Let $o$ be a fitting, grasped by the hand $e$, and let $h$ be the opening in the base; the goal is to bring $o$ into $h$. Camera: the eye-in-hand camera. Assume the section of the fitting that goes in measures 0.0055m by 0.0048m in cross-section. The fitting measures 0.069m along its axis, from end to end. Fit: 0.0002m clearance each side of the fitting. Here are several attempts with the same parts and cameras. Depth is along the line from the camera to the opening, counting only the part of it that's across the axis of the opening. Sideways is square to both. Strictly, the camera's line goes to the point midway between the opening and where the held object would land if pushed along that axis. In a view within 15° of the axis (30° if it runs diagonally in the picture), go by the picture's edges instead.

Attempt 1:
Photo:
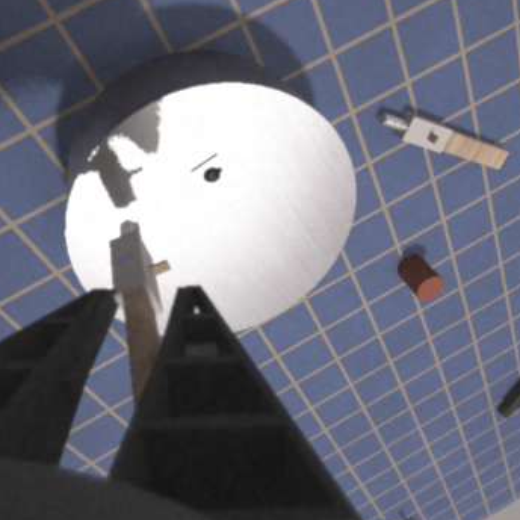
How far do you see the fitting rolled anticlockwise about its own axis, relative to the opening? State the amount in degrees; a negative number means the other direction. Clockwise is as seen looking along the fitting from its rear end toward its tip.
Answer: -14

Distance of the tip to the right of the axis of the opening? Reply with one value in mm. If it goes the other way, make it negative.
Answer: -26.3

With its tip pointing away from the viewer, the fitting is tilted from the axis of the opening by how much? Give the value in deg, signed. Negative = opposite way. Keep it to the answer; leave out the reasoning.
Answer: -2

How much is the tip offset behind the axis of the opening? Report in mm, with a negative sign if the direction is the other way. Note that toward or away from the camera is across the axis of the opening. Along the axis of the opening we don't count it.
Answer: +4.5
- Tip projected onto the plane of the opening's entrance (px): [126, 215]
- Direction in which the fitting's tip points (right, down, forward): [-0.32, -0.51, 0.80]

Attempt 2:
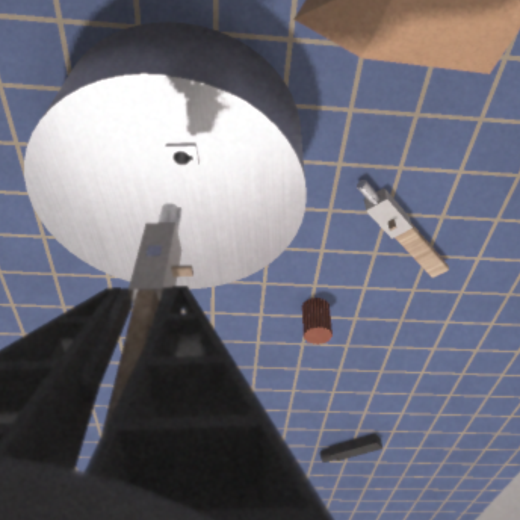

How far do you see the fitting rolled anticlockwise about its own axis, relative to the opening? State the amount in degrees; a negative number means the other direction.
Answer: 0

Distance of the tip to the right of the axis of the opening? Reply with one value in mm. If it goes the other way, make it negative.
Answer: 0.0

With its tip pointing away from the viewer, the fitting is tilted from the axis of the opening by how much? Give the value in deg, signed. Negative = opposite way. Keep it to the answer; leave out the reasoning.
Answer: 0

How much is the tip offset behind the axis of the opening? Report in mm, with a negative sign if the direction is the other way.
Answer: 0.0
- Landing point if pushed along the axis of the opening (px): [181, 158]
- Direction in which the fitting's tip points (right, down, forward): [-0.02, -0.65, 0.76]

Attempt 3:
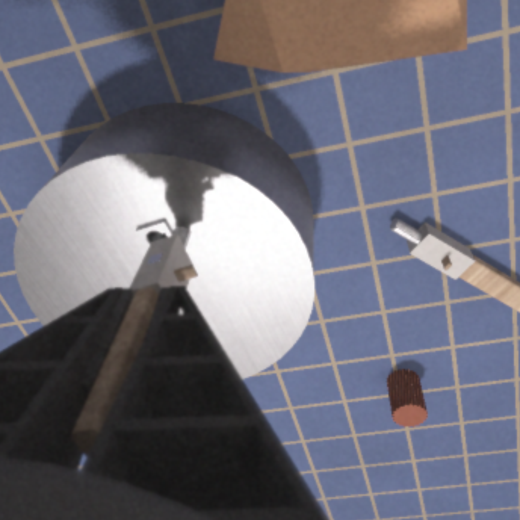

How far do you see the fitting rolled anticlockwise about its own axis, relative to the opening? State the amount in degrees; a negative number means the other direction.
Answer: -1

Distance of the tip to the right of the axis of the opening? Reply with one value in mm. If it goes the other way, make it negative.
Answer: +6.0

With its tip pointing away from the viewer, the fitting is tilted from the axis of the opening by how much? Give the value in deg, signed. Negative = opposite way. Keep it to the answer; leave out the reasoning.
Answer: +5

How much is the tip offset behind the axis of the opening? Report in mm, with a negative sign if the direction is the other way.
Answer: -5.3
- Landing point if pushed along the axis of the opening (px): [181, 232]
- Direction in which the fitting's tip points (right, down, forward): [0.02, -0.44, 0.90]

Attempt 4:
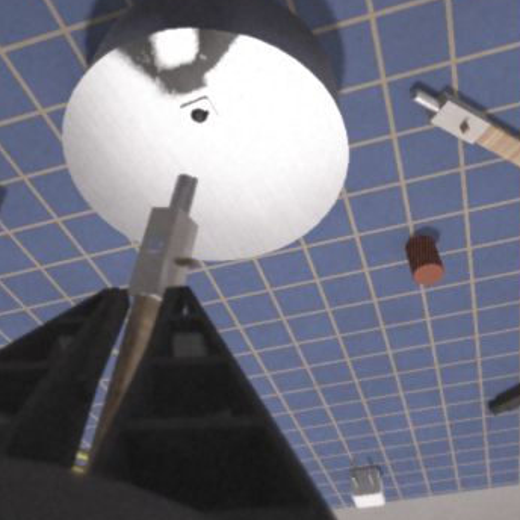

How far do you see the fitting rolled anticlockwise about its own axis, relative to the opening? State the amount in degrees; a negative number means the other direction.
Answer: -6

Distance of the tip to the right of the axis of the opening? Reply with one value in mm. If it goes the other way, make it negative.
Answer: 0.0

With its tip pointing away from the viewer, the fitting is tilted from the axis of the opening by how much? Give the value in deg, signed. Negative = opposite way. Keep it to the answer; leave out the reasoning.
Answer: -25

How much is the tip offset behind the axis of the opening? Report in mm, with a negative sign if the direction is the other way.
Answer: 0.0
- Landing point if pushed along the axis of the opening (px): [198, 115]
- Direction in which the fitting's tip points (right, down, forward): [0.15, -0.88, 0.44]

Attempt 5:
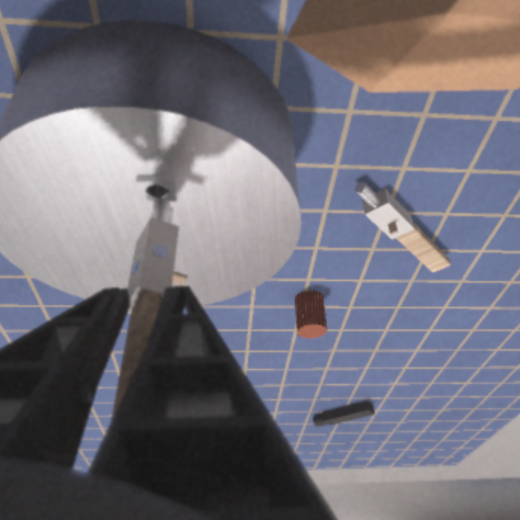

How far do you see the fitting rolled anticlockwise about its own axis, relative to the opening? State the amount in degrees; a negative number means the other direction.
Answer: -32

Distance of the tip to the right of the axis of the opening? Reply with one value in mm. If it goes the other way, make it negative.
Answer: +2.0

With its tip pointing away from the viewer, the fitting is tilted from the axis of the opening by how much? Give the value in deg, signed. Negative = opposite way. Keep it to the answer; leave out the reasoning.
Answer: +5

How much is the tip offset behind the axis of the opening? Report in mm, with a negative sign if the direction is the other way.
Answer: +4.4
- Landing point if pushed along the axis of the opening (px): [162, 203]
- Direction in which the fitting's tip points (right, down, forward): [-0.06, -0.69, 0.73]

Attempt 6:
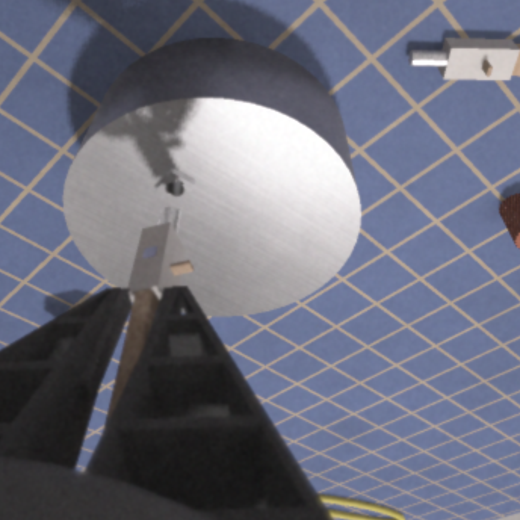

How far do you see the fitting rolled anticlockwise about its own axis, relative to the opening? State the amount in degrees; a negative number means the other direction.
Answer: -36

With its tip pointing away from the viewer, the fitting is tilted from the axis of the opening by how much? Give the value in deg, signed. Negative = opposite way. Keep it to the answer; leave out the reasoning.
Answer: +3

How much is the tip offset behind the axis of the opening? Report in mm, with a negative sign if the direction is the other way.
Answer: 0.0
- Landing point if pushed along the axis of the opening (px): [174, 189]
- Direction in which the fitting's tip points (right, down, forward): [-0.05, -0.62, 0.79]

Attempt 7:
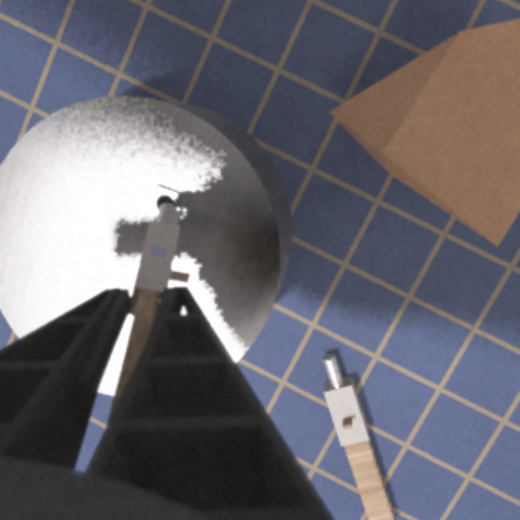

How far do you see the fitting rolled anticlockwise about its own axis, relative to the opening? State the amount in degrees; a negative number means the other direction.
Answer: 0

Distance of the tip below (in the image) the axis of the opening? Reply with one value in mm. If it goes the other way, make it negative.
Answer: +1.7

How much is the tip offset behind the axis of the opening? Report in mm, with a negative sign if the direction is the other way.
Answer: -2.5
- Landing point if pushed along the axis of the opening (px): [175, 205]
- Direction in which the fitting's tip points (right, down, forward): [-0.02, -0.65, 0.76]

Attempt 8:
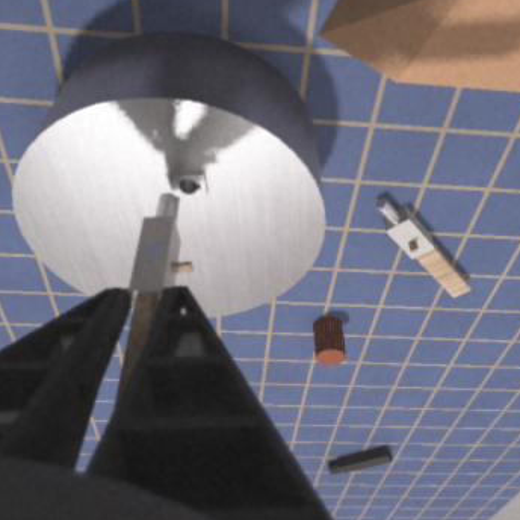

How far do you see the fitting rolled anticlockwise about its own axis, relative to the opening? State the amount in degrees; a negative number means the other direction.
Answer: 0

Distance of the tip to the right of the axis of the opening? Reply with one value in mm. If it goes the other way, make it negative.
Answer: -4.5

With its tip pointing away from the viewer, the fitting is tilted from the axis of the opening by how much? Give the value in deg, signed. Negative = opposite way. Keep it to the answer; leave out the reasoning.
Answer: -5
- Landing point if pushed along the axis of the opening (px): [170, 186]
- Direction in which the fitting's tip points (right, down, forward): [-0.02, -0.74, 0.67]
